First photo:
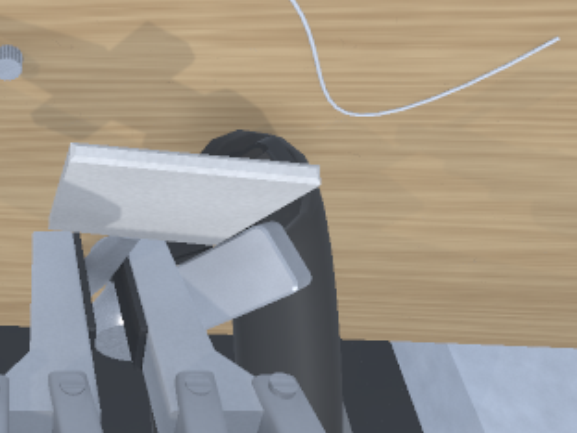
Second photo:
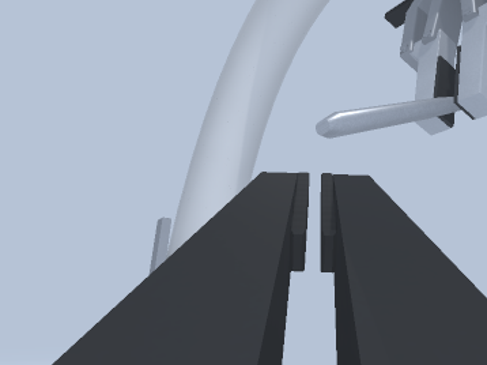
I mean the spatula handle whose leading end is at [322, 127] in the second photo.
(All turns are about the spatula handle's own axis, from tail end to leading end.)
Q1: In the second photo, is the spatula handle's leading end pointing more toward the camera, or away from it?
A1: Toward

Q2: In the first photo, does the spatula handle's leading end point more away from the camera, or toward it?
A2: Away

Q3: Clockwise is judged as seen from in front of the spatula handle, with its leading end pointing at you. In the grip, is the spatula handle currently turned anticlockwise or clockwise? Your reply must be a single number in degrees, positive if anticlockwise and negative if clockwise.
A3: 6
